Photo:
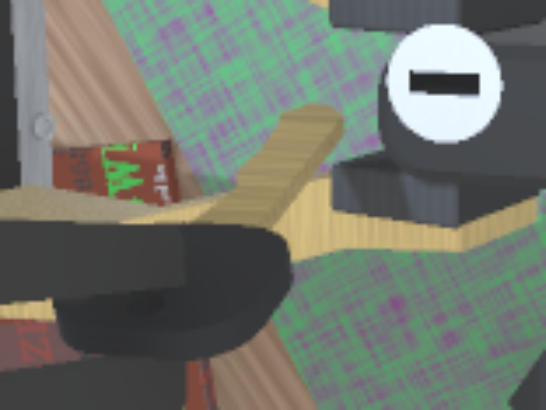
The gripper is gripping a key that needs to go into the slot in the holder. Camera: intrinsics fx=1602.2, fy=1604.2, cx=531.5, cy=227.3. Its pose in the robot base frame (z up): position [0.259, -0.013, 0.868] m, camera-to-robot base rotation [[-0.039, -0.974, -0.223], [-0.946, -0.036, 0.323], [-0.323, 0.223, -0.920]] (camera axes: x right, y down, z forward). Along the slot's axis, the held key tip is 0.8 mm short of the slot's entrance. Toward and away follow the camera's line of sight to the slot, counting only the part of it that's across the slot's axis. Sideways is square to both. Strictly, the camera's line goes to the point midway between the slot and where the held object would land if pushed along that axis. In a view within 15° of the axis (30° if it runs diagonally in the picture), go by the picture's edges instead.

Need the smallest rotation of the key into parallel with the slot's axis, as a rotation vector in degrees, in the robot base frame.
[1, 15, 2]
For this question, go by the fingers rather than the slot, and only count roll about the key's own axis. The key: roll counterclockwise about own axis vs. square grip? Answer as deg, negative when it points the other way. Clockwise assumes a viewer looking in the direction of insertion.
-4
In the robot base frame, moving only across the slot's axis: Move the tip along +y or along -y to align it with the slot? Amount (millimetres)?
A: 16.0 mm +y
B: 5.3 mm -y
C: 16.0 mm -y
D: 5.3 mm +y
C
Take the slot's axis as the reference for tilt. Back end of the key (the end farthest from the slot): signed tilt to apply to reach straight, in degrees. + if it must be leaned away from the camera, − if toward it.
-7°
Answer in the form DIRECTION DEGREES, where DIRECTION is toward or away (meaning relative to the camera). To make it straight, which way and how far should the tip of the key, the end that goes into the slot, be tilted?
away 7
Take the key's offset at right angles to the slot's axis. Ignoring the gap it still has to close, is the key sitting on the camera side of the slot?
No
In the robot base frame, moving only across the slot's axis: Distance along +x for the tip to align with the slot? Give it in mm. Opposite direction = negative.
3.5
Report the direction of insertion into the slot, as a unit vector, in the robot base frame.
[0.00, 0.10, -0.99]
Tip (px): [319, 113]
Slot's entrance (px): [444, 83]
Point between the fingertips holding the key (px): [171, 317]
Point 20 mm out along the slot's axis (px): [393, 108]
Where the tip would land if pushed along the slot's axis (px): [322, 112]
